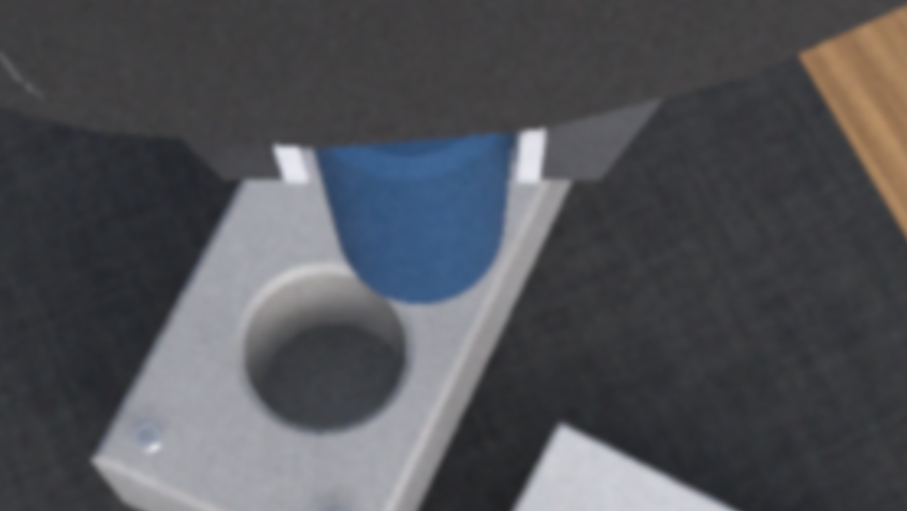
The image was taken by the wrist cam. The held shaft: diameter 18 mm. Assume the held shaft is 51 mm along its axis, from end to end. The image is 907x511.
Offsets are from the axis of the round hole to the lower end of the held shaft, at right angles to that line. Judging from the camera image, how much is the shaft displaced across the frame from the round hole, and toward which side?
13 mm toward the right
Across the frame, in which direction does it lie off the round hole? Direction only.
right
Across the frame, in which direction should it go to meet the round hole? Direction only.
left
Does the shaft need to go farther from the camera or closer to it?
Farther from the camera, by 2 mm.
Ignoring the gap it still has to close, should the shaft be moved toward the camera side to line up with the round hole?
No
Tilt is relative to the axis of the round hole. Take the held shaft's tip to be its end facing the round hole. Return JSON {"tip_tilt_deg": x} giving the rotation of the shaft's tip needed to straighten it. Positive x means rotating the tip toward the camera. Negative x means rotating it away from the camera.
{"tip_tilt_deg": 7}
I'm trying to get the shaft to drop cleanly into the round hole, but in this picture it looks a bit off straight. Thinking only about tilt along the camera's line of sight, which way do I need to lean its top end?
Away from the camera
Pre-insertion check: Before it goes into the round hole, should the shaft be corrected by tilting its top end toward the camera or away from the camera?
Its top end should be tilted 7° away from the camera.
